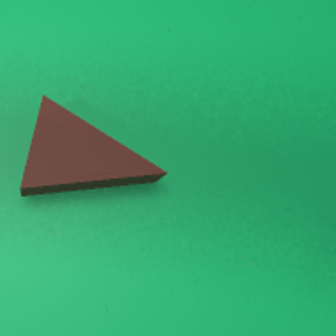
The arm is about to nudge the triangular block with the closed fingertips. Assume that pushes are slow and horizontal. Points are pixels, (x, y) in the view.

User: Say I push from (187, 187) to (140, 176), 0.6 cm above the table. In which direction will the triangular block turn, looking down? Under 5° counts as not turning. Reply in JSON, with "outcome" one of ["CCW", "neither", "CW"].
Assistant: {"outcome": "neither"}
